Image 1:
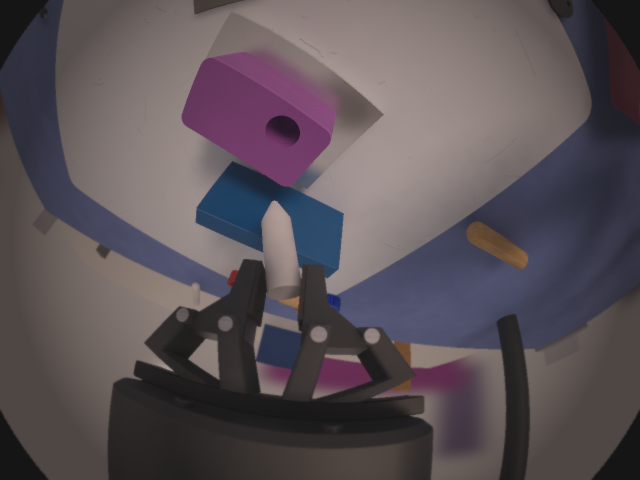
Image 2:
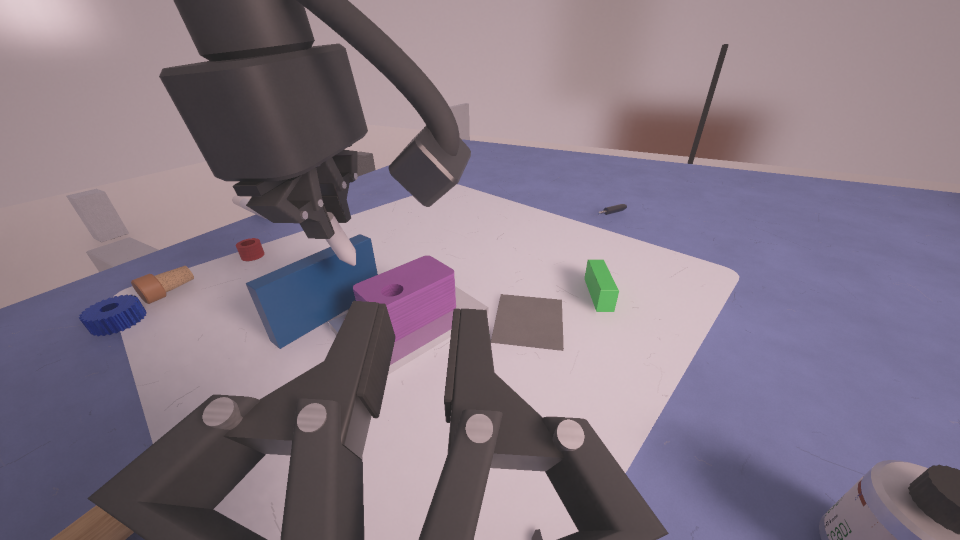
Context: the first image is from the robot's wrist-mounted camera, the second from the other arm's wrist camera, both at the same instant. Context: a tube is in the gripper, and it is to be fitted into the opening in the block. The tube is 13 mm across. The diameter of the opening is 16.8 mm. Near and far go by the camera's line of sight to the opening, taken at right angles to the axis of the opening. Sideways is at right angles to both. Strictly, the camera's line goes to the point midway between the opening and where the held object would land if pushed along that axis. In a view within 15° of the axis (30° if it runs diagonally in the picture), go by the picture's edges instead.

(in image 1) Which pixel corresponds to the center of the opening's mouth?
(282, 132)
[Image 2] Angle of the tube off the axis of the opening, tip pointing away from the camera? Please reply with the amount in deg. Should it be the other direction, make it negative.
14
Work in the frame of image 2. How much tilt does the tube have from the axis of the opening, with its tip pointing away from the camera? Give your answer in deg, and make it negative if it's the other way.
14
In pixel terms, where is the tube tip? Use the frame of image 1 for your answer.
(274, 203)
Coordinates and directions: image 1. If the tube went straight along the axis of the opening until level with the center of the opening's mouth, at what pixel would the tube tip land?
(284, 179)
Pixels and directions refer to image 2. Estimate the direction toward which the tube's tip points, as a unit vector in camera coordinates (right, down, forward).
[0.17, 0.64, 0.75]
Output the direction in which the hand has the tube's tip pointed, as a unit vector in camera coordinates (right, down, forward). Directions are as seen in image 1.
[-0.20, -0.80, 0.56]
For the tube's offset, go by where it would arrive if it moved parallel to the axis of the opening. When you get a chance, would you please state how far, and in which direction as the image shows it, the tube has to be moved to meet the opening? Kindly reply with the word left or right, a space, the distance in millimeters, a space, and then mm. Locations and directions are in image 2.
right 23 mm
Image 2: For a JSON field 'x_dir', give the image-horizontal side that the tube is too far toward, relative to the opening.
left
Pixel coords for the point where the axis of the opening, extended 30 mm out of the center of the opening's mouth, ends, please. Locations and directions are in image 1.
(260, 162)
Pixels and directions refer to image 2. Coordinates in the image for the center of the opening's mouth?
(392, 290)
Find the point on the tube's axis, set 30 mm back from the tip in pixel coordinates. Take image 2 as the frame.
(334, 235)
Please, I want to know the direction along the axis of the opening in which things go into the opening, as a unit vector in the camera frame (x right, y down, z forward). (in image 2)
[0.01, 0.85, 0.53]
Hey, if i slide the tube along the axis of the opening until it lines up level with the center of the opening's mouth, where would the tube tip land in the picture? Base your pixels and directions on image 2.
(359, 286)
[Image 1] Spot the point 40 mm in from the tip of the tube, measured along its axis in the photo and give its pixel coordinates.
(283, 280)
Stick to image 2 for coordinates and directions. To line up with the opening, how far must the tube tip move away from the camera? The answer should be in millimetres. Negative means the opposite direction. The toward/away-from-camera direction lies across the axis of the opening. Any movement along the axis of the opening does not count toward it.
-15
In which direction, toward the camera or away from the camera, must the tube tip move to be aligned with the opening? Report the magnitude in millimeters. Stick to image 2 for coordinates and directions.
toward, 15 mm
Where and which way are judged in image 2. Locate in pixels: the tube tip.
(354, 264)
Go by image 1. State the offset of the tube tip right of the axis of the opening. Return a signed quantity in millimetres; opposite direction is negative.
13
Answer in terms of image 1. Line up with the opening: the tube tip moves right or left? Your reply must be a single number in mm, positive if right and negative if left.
-13
